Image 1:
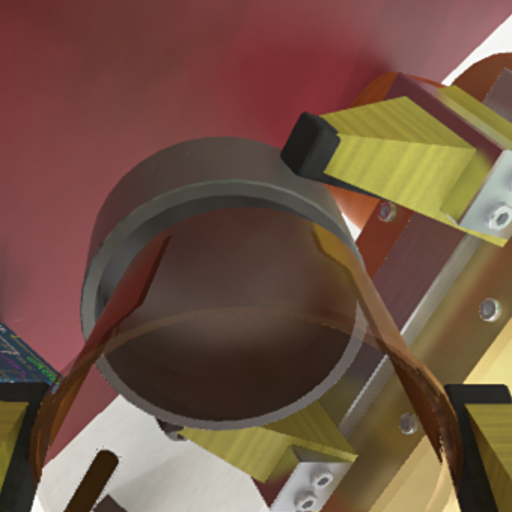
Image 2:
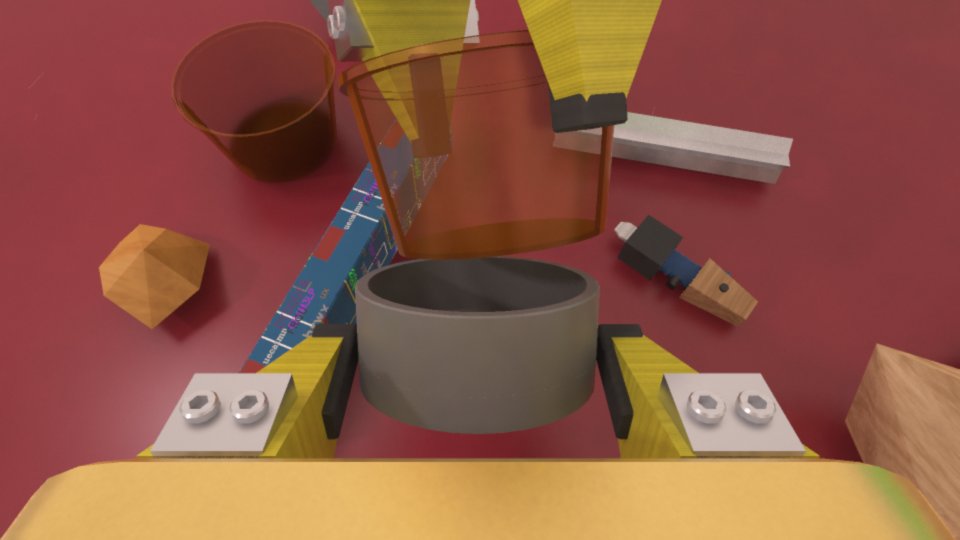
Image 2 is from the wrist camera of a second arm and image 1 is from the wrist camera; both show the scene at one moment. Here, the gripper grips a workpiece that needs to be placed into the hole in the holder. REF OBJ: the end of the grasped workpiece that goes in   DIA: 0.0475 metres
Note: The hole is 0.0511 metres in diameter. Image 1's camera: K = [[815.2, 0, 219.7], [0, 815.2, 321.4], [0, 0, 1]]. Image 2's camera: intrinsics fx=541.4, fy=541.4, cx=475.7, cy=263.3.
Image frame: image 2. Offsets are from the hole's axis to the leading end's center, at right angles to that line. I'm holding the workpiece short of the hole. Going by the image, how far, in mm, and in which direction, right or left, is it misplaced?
5 mm, right
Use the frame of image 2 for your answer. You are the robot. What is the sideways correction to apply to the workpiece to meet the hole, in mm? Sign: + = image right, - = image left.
-5 mm
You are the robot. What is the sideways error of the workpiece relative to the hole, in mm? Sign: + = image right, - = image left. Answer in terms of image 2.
+5 mm
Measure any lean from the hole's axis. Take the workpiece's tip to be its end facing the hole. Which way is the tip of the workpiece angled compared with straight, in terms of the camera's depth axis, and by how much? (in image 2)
Toward the camera, 2°
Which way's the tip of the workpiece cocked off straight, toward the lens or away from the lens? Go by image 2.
Toward
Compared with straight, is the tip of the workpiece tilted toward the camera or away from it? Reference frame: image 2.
The tip is tilted 2° toward the camera.
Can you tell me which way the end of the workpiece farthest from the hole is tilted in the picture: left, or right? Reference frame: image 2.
Left
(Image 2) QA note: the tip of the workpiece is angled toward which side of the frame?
Right
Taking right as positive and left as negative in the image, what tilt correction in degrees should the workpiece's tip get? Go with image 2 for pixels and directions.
-7°
